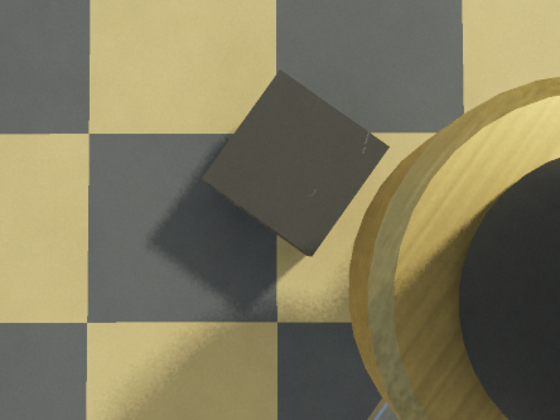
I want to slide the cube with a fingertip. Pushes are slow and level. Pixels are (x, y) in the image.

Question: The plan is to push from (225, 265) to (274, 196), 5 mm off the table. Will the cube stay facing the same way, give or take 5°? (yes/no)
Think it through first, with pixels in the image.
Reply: In the image, it goes mostly up.
The center of mass is at (294, 169). Projected to the push's height, it's at (293, 173).
The push's line passes through the center of mass.
Pushing up, through the center of mass, slides it with almost no turn.
Answer: yes
